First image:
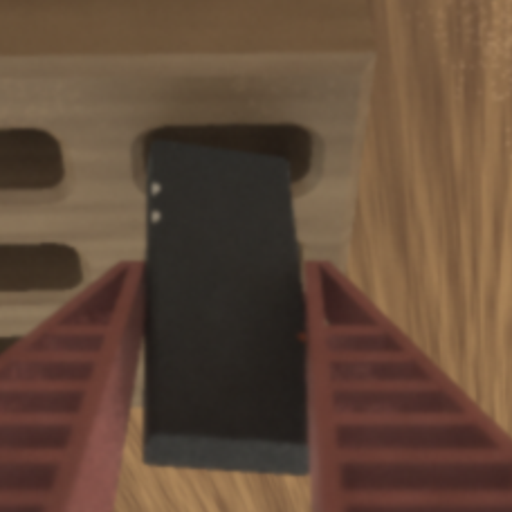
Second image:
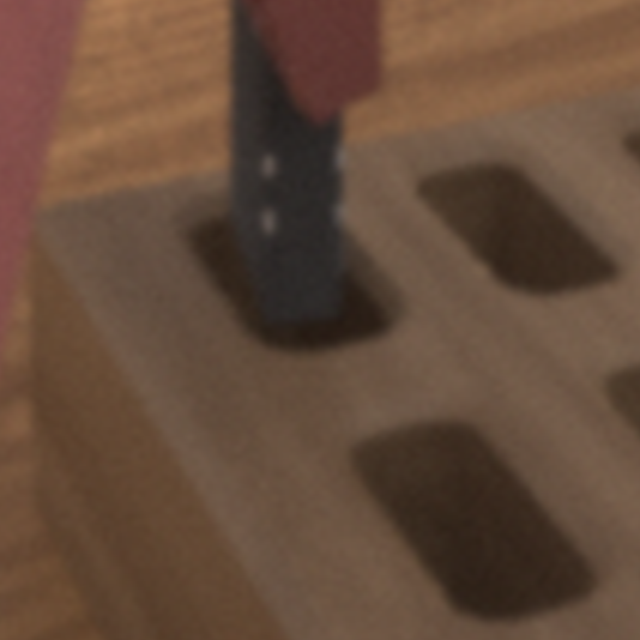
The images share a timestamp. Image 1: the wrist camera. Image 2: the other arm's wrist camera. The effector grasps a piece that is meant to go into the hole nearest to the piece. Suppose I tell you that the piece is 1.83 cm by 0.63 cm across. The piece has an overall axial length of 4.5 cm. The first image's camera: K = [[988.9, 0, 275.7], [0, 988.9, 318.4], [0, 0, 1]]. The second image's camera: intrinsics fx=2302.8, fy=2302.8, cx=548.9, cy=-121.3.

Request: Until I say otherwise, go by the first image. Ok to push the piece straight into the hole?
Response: Not yet. Roll the piece 12° counterclockwise, as seen from its tail end. Then guide it straight in.
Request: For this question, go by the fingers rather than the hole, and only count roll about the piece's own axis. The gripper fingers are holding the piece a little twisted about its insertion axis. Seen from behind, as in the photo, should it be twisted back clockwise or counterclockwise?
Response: Counterclockwise
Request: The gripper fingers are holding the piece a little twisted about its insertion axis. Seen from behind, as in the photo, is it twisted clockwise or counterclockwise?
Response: Clockwise
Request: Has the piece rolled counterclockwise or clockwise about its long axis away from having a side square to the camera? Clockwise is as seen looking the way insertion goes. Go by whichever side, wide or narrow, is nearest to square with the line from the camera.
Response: clockwise
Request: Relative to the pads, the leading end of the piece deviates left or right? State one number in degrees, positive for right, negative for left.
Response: -4
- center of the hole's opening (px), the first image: (228, 163)
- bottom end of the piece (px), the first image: (217, 166)
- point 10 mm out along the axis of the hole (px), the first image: (231, 216)
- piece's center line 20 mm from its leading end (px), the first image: (223, 277)
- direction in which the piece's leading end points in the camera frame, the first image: [-0.07, -0.76, 0.64]
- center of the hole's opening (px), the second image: (286, 263)
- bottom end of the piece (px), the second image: (284, 260)
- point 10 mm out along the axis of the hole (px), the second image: (289, 157)
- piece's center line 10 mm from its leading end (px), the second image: (284, 152)
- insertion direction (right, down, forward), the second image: [-0.07, 0.92, 0.38]
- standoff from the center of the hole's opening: 1.4 mm
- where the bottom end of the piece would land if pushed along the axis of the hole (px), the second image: (283, 274)
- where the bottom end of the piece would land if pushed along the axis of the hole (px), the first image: (217, 159)
